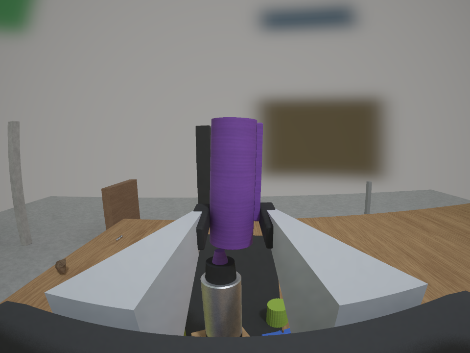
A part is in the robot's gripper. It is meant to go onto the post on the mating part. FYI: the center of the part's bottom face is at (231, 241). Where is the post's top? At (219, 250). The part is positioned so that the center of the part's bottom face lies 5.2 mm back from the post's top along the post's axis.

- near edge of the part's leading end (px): (232, 250)
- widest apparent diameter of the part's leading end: 43 px
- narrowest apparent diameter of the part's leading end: 16 px
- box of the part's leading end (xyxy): [209, 234, 252, 250]
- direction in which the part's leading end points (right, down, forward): [-0.03, 0.99, 0.12]
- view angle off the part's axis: 68°
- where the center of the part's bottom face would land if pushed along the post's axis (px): (231, 251)
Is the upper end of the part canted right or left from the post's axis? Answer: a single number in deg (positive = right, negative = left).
3
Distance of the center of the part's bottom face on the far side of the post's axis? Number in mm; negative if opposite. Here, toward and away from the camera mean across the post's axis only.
-2
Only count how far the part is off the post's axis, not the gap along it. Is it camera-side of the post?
Yes.
